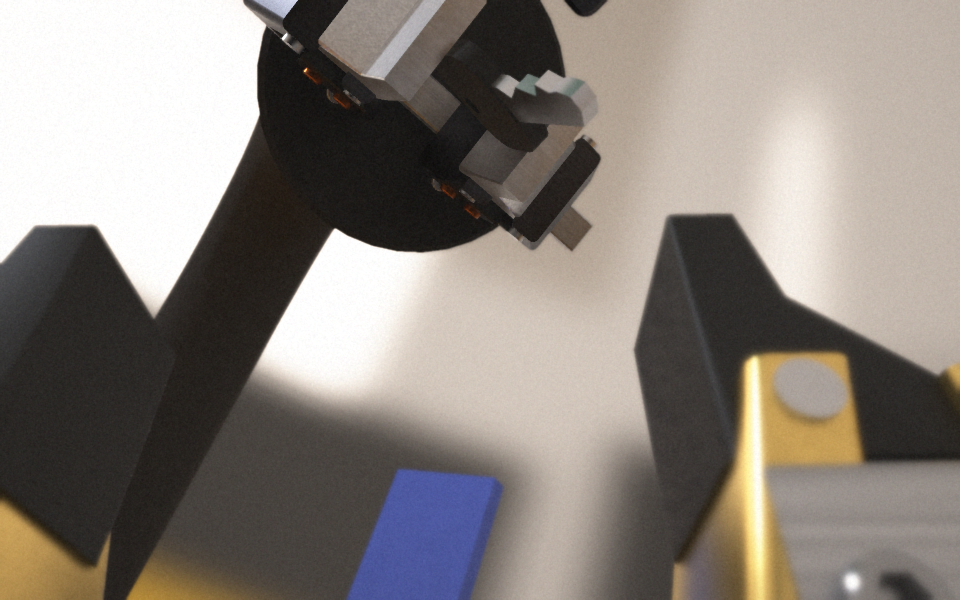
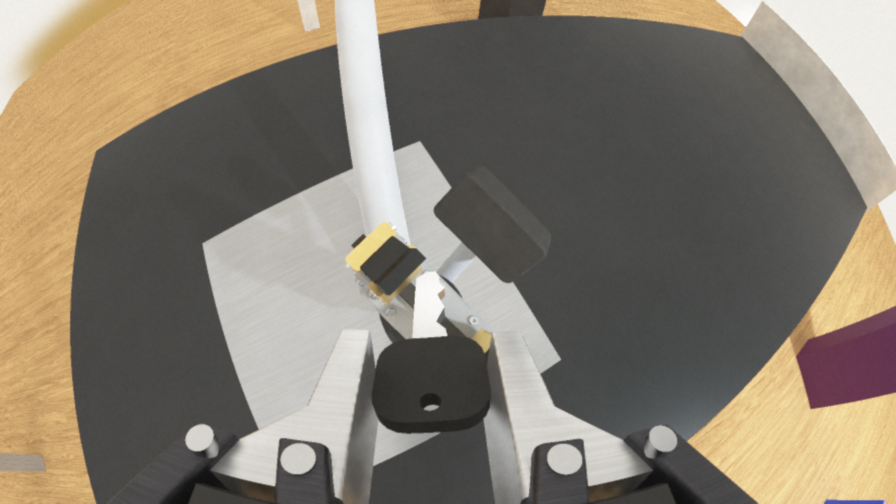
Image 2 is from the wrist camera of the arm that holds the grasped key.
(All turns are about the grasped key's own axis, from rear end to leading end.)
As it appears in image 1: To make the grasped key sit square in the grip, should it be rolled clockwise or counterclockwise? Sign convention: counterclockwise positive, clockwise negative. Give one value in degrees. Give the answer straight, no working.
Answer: 6

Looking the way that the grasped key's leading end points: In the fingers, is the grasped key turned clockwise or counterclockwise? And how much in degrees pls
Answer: counterclockwise, 6°

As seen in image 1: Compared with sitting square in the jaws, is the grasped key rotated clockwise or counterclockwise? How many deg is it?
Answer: clockwise, 6°
